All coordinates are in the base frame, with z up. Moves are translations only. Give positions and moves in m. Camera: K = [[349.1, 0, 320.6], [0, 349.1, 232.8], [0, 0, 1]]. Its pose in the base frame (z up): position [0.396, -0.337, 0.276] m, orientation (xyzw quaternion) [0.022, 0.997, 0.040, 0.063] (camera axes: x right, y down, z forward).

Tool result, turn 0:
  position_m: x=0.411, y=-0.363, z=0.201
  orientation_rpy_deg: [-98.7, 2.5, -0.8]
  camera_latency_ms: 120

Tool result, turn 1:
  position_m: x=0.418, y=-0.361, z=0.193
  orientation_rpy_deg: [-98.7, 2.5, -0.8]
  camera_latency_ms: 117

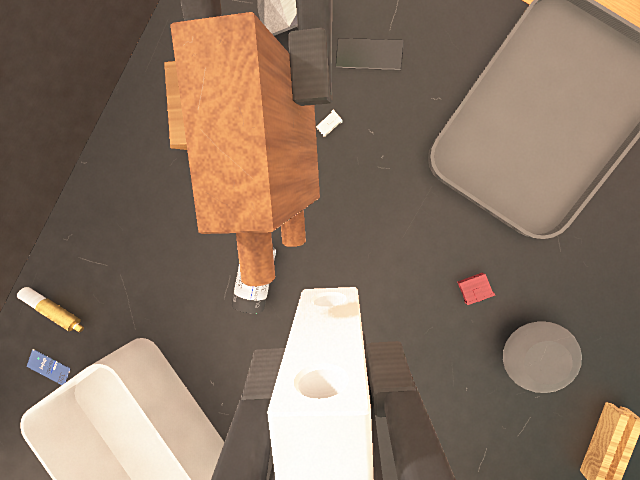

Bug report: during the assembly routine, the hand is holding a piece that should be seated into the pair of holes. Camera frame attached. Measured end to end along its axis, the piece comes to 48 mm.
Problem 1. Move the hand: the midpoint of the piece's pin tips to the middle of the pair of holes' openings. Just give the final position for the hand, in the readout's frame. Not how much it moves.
x=0.405, y=-0.348, z=0.209
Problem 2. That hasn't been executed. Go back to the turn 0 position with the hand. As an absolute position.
x=0.411, y=-0.363, z=0.201
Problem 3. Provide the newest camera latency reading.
117 ms
